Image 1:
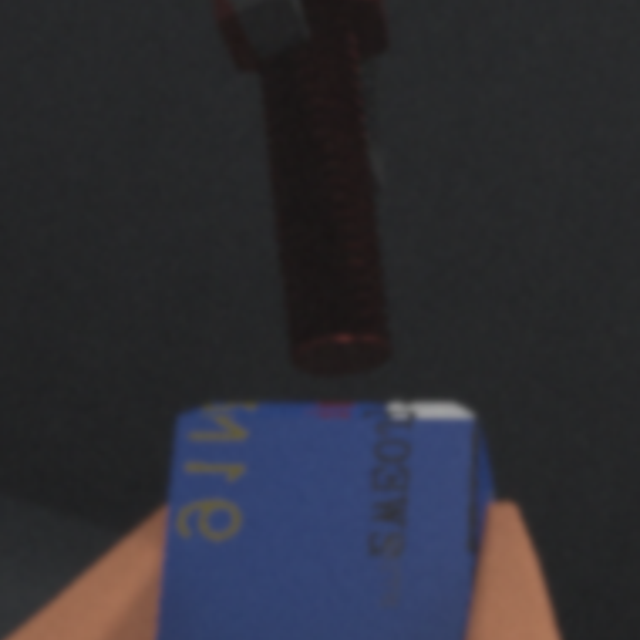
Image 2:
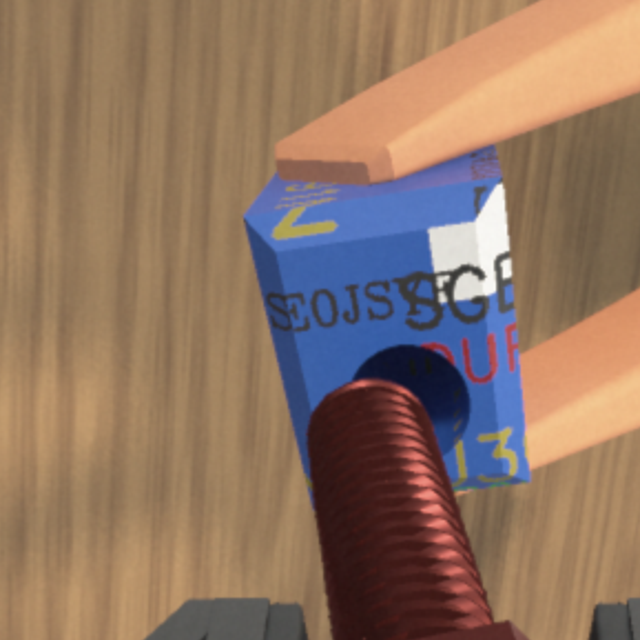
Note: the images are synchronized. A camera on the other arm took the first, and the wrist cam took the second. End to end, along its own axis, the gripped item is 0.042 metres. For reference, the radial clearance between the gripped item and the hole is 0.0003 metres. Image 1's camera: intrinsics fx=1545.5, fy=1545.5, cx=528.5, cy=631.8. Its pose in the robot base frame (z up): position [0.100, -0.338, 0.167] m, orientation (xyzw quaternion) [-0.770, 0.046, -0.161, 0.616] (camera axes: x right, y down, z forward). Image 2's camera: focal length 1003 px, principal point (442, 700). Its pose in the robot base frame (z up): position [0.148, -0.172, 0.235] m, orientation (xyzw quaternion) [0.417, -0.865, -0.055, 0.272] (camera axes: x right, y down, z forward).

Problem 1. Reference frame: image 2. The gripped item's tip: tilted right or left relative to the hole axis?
left

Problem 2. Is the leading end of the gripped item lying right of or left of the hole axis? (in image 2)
left

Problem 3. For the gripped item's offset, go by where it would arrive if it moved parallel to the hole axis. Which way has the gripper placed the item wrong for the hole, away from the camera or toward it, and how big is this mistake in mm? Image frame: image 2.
Toward the camera, 0.8 mm.

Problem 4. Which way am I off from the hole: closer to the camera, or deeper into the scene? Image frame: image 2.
Closer to the camera.

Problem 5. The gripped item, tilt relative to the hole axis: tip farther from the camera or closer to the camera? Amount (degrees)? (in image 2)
closer, 6 degrees

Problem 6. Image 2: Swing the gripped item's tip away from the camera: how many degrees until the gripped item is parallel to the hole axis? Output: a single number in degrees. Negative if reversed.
6
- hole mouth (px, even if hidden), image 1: (312, 440)
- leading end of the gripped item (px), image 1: (342, 360)
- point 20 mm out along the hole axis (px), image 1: (327, 246)
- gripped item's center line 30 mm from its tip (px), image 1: (308, 66)
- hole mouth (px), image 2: (408, 407)
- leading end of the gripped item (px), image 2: (368, 435)
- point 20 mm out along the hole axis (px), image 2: (399, 513)
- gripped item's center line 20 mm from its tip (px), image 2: (405, 595)
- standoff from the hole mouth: 9.4 mm
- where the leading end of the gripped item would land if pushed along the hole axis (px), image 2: (375, 392)
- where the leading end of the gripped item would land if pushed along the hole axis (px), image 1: (335, 451)

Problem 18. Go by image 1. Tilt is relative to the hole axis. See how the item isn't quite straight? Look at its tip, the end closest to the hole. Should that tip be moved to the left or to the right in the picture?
Left

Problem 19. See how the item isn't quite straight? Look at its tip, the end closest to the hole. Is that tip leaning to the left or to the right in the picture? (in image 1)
Right
